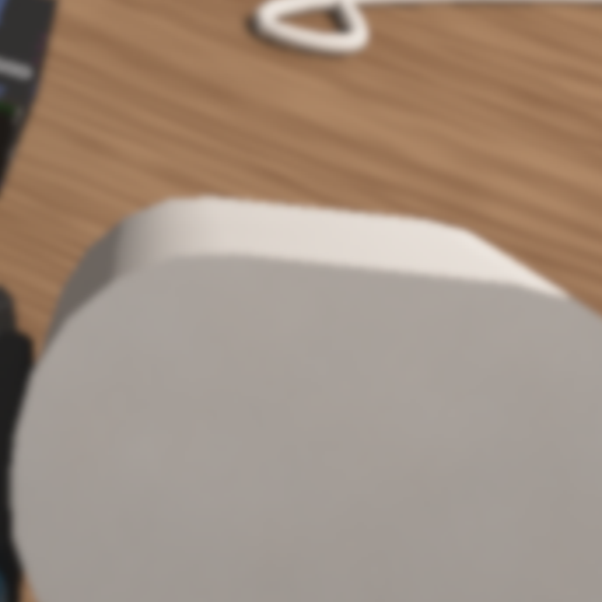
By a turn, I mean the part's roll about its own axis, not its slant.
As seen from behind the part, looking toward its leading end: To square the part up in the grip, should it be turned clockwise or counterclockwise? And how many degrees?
counterclockwise, 6 degrees

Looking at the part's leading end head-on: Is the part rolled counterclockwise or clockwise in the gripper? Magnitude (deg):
counterclockwise, 6 degrees
